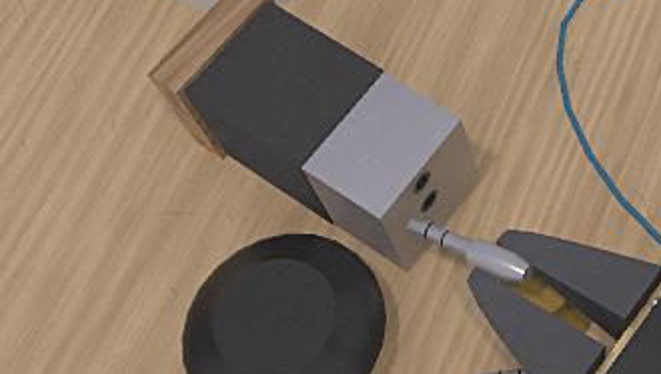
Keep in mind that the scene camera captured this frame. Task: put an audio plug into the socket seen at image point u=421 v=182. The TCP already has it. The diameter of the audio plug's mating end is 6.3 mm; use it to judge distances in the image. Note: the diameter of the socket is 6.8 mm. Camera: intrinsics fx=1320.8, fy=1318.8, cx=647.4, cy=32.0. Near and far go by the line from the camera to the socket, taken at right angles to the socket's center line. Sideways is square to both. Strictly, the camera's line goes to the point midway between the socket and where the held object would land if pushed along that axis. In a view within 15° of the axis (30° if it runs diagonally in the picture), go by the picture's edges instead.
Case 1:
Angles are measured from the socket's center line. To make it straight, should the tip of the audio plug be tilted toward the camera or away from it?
The tip should be tilted 8° toward the camera.
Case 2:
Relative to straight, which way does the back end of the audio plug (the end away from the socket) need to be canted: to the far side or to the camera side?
Far side
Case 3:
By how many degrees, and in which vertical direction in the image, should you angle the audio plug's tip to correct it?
8° up
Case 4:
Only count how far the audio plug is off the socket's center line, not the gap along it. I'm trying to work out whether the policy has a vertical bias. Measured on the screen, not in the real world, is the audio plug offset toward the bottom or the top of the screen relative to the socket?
Bottom
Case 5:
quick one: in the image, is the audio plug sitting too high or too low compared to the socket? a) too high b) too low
b
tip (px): x=410, y=222
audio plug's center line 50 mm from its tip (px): x=519, y=271
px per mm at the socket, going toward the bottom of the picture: 2.7
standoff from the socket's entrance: 3.2 mm
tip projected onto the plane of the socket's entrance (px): x=403, y=218
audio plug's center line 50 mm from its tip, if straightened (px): x=517, y=291
